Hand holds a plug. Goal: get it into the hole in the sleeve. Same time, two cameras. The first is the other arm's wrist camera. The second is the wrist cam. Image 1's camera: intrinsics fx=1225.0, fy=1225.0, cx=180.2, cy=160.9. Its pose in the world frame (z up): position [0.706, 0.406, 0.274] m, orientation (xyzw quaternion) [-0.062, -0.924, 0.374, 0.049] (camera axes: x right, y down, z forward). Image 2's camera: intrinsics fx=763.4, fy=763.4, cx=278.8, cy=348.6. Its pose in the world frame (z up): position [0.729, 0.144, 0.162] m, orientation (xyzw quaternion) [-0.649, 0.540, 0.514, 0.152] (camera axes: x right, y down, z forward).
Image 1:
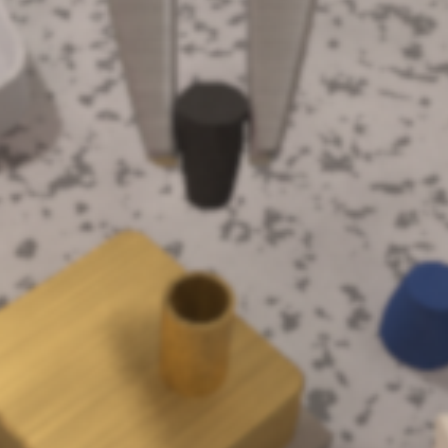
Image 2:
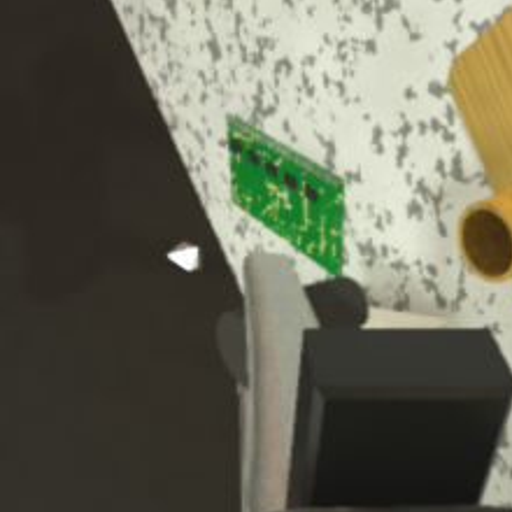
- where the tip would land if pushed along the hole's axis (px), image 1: (199, 298)

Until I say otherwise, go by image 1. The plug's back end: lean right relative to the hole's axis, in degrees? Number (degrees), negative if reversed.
-2

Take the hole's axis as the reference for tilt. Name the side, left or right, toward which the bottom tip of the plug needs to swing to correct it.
left
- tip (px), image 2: (350, 301)
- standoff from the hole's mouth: 3.40 cm
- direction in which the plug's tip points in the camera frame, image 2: [0.78, -0.38, 0.50]
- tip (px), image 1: (209, 194)
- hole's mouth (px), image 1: (199, 299)
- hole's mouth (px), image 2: (487, 243)
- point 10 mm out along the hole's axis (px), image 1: (202, 270)
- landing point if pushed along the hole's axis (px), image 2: (488, 243)
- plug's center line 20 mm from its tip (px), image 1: (212, 117)
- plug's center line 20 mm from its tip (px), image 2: (260, 344)
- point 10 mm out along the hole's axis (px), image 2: (449, 258)

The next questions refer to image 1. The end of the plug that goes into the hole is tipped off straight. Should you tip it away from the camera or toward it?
away
